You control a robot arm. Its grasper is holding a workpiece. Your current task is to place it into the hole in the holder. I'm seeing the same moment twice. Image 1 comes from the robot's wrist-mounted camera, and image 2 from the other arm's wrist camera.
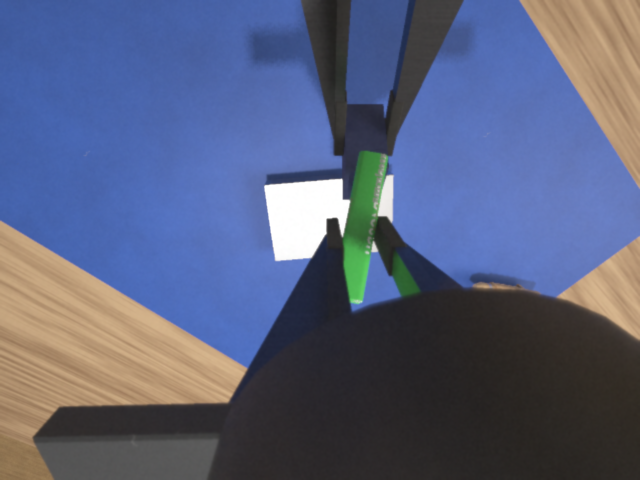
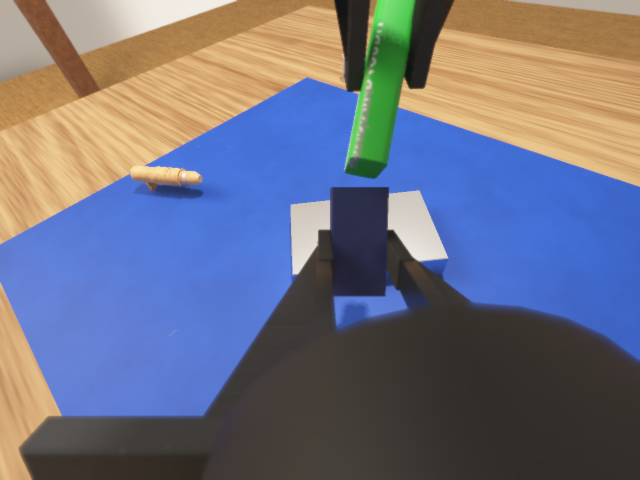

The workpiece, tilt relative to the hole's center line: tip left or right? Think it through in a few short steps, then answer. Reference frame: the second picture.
Tip at (363, 169)
50 mm back along its center line: (389, 33)
If it were straight, that would be at (367, 13)
The difference has a component of 24.5 px right
At about 2.97 px/mm, that's 24.5 / 2.97 = 8.2 mm
Its back end leans asin(8.2 / 50) = 9° that way, so its tip points left
Answer: left

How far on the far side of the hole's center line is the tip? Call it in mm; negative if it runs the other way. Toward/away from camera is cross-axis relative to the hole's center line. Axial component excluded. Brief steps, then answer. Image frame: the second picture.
The second picture: tip at (363, 169), hole at (356, 187)
The first picture: tip at (371, 164), hole at (363, 185)
Let g be the gap along the axis, d the offset away from the second picture's camera, and s the offset to the right in the second picture
s ≈ 2.9 mm
In the second picture it looks 6.4 mm out along the axis: 1.0 g - 0.02 d = 6.4
In the first picture it looks -9.3 mm out along the axis: 0.82 g + 0.55 d - 0.15 s = -9.3
Solving: g = 5.9 mm, d = -24.9 mm
Answer: -24.9

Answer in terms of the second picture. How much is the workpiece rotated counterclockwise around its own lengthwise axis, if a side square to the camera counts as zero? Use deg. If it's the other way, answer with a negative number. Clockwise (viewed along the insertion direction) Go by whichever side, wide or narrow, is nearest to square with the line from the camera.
+6

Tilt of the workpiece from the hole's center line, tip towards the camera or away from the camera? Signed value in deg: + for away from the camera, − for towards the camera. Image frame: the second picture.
-12
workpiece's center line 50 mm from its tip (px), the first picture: (351, 268)
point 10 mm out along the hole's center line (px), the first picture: (364, 201)
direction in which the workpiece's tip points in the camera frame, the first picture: [0.21, -0.95, 0.23]
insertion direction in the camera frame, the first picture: [0.02, -0.91, 0.42]
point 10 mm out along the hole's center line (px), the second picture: (356, 164)
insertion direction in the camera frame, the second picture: [0.00, 0.99, 0.15]
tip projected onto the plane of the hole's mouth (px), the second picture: (363, 186)
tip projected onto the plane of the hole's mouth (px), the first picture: (370, 154)

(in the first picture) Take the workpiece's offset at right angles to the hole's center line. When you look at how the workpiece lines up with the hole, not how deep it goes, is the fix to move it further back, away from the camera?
Yes

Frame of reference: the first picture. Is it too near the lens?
Yes
